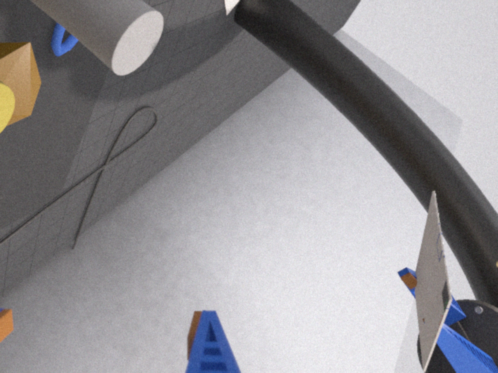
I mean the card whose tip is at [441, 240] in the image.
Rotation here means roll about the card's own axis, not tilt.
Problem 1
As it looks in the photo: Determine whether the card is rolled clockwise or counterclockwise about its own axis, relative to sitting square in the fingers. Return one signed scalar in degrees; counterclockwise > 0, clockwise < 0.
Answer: -19.6
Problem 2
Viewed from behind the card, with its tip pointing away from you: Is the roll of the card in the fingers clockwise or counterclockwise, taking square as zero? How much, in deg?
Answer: Counterclockwise, 19.6°
